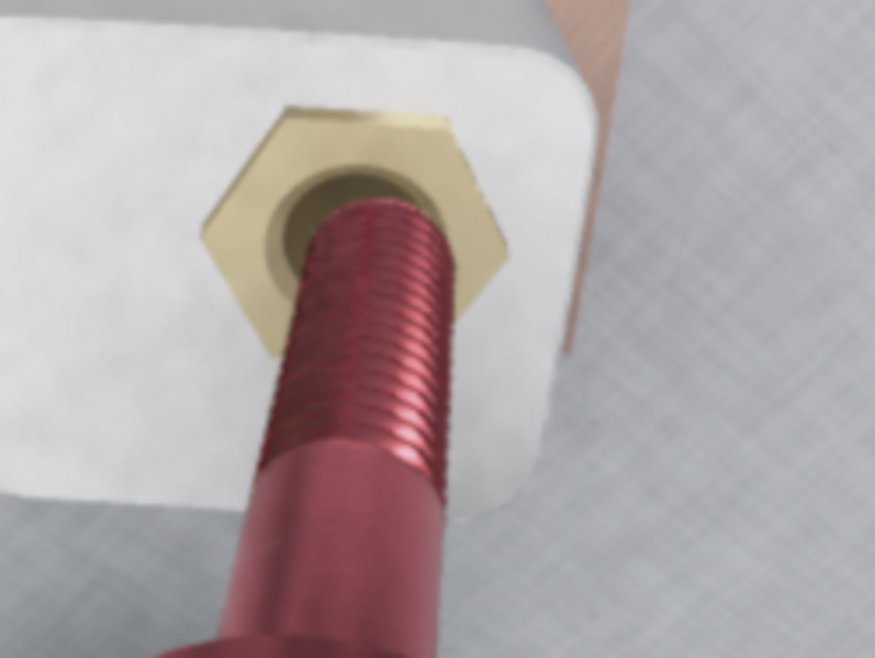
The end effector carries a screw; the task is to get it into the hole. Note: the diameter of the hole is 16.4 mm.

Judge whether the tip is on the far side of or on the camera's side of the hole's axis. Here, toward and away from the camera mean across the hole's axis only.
camera's side

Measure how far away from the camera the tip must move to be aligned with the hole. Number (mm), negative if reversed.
3.4

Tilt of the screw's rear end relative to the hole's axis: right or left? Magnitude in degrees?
left, 6.3°

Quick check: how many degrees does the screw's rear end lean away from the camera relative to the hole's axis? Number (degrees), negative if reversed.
-0.8
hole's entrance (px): [356, 248]
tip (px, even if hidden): [380, 264]
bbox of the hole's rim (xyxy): [282, 181, 429, 312]
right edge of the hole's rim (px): [429, 242]
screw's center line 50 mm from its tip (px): [336, 582]
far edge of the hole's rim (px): [361, 311]
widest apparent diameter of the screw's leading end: 140 px
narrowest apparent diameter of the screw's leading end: 123 px
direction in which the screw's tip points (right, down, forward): [0.10, -0.46, 0.88]
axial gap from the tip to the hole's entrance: 10.4 mm
